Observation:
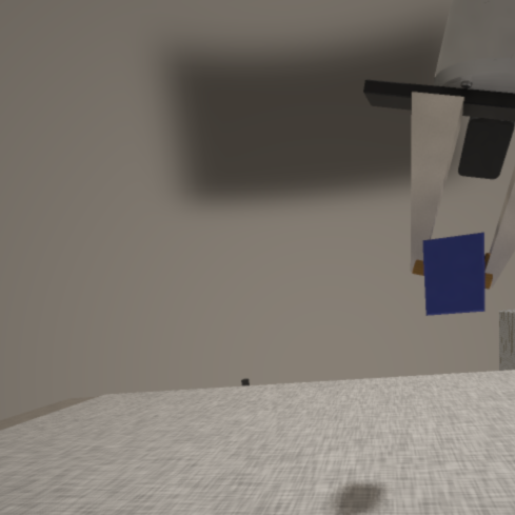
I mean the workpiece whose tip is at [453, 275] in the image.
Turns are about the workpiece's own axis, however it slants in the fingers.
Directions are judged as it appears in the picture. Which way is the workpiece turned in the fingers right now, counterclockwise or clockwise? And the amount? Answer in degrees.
17° counterclockwise

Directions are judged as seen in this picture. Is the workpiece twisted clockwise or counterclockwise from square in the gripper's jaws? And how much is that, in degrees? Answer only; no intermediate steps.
17° counterclockwise

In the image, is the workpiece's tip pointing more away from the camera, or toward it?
toward

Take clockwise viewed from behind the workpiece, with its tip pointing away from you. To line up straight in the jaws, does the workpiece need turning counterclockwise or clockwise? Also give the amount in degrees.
17° counterclockwise

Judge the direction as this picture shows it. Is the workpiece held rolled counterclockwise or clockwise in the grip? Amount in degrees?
17° counterclockwise
